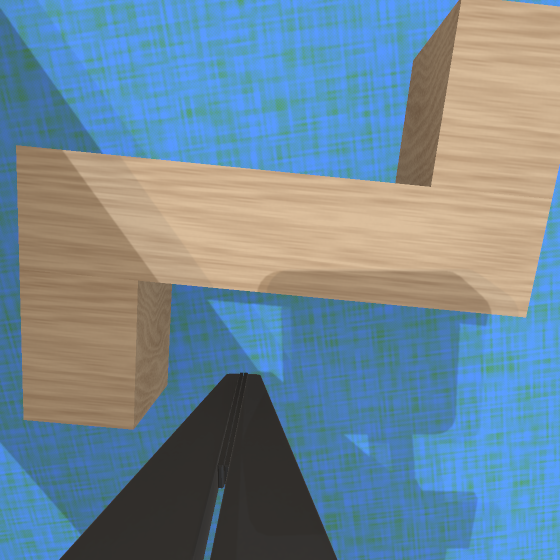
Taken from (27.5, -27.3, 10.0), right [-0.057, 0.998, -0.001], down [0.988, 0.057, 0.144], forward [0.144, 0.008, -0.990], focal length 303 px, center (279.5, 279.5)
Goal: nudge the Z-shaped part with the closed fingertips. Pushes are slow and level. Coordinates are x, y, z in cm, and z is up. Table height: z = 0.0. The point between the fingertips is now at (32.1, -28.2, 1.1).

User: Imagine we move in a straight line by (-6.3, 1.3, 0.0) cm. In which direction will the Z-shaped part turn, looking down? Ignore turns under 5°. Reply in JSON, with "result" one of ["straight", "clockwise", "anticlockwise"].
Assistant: {"result": "straight"}
